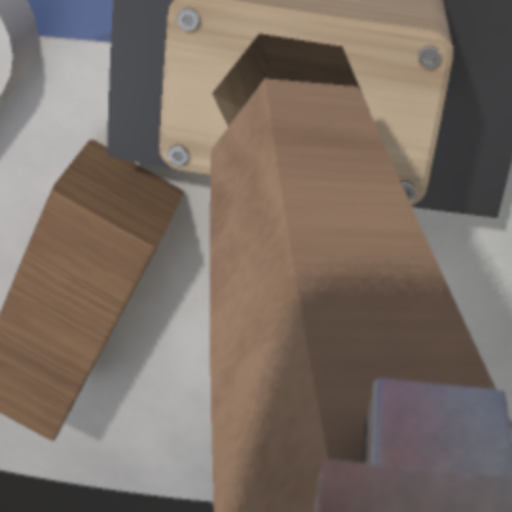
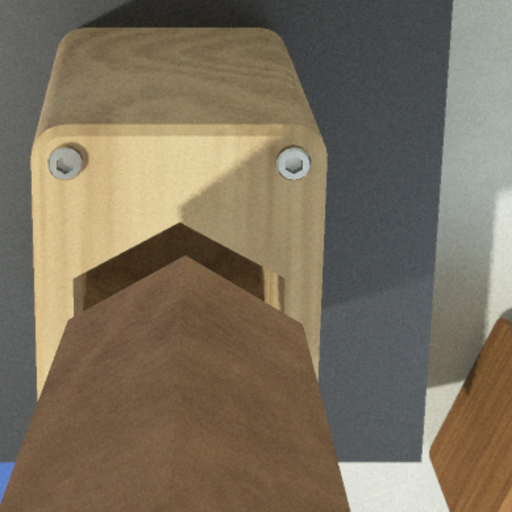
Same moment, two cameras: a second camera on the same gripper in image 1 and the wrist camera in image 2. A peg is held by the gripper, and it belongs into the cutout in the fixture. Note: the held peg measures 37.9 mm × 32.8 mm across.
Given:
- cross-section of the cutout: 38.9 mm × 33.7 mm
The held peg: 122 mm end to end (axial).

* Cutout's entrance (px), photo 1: (292, 106)
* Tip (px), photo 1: (302, 156)
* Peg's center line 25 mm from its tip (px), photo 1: (315, 215)
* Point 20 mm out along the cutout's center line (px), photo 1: (280, 142)
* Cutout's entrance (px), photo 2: (178, 333)
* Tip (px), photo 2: (184, 388)
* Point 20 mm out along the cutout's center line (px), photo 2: (182, 402)
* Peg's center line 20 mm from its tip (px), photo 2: (181, 445)
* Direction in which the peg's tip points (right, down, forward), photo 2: [0.05, -0.07, 1.00]
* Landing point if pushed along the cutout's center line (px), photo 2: (179, 305)
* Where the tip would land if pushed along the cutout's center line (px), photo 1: (313, 110)
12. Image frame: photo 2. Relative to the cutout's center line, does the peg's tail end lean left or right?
Left
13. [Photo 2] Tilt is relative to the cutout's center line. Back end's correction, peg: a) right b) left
a
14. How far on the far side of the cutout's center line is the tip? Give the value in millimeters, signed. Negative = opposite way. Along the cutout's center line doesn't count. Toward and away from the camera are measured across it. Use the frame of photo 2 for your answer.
-5.1
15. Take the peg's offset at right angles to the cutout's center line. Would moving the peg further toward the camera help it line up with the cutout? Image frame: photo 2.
No
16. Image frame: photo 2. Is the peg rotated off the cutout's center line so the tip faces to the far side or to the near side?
Far side
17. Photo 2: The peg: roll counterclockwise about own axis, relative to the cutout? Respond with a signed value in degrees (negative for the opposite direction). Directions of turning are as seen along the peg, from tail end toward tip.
0.0
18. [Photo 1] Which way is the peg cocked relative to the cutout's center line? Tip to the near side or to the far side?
Far side
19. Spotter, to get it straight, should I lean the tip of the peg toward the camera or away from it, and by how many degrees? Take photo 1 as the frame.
Toward the camera, 4.2°
